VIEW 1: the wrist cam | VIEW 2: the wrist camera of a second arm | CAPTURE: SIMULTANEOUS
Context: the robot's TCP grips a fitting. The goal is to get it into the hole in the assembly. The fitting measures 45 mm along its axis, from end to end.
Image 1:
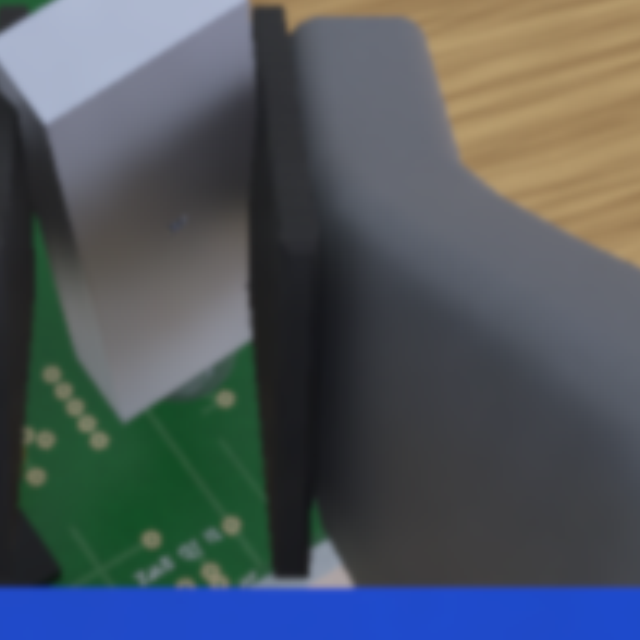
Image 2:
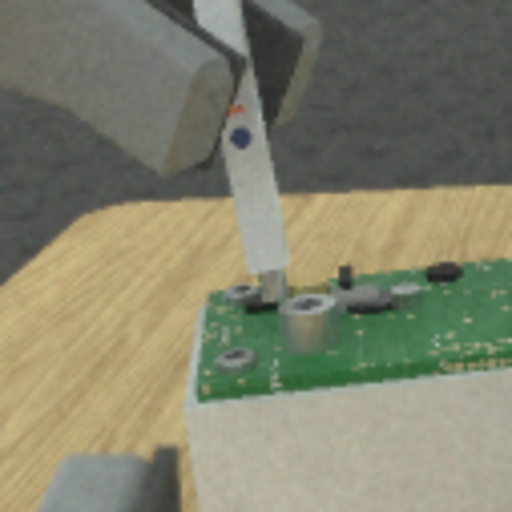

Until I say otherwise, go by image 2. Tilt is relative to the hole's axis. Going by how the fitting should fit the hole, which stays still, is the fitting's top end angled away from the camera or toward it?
The top end is angled 9 degrees away from the camera.
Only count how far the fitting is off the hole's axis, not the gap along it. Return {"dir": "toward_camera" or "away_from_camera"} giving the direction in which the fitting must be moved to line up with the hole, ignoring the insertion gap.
{"dir": "toward_camera"}
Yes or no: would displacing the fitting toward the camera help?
Yes
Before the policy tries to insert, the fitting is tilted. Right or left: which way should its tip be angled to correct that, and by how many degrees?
Left, 3 degrees
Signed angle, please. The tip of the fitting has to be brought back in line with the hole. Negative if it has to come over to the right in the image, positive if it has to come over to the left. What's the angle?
3°
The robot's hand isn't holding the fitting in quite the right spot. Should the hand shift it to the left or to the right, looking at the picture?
It should shift it to the right.
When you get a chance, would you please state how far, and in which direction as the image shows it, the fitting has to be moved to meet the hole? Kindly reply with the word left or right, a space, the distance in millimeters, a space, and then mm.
right 4 mm
